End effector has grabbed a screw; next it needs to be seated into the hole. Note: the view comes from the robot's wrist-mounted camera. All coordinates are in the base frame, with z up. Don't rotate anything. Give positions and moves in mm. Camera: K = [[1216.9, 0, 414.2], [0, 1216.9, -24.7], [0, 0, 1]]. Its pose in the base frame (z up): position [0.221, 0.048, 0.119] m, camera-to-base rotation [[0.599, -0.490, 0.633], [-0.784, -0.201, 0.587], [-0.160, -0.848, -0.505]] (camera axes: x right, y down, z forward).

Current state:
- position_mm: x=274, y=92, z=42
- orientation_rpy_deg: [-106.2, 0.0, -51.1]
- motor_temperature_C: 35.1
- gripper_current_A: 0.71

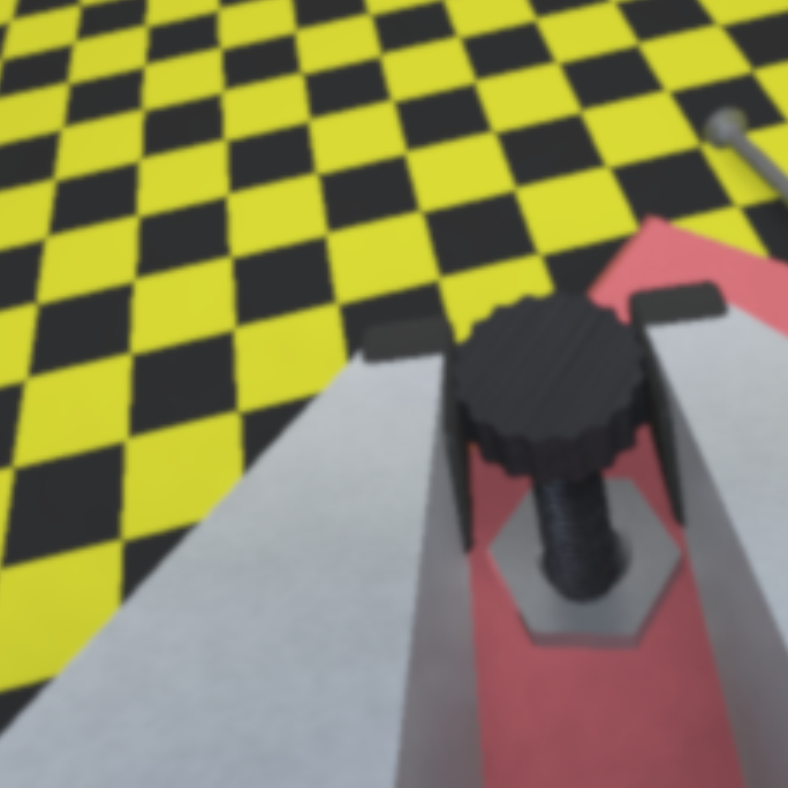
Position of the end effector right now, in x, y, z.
x=274, y=92, z=42
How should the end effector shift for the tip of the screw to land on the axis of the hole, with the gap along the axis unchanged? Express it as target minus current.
x=2, y=1, z=0
